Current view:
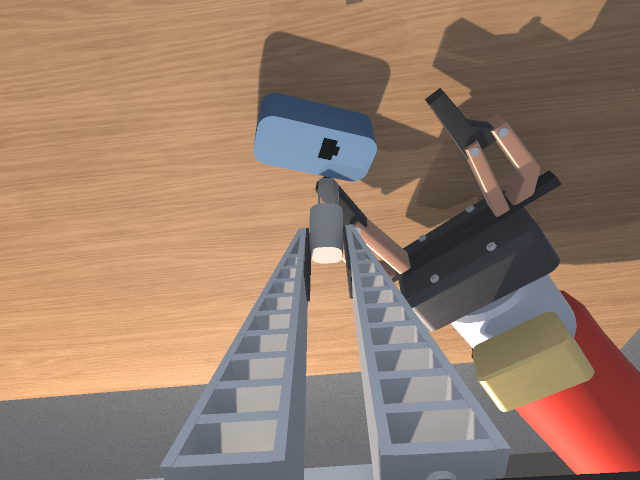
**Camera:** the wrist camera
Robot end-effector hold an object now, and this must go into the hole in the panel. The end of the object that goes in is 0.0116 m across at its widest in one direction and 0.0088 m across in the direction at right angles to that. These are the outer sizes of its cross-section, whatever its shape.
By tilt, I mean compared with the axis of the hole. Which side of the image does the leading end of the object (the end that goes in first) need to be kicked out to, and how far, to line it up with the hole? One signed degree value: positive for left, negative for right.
3°
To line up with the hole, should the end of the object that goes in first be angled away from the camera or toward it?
away
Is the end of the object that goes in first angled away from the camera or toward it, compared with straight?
toward
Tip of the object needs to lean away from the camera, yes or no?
Yes
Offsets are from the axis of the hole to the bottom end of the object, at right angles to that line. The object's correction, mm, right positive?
2 mm
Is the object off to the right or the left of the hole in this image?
The left
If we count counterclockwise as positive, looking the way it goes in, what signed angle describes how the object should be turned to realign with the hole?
-20°
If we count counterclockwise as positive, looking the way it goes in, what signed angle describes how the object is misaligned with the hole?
20°
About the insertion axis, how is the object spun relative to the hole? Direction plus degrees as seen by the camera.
CCW 20°
